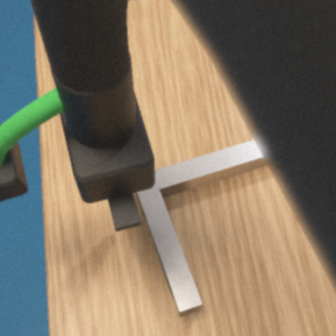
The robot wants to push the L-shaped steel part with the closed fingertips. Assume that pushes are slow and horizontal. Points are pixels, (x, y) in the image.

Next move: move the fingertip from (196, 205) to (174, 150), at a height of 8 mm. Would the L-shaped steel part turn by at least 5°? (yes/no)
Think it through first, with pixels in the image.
In the image, it goes mostly up.
The center of mass is at (197, 200).
The push's line passes through the center of mass.
Pushing up, through the center of mass, slides it with almost no turn.
Answer: no
